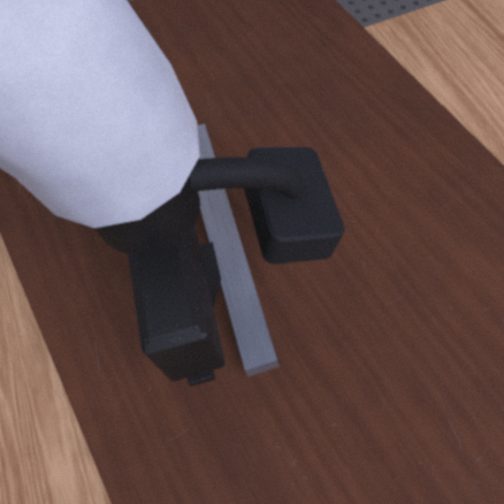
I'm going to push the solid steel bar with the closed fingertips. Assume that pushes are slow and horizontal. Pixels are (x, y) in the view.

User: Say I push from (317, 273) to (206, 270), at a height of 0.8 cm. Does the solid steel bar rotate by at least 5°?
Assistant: Yes

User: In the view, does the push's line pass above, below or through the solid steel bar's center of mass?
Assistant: Below it

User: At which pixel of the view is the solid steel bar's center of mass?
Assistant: (224, 236)

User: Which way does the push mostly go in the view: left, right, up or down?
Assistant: left
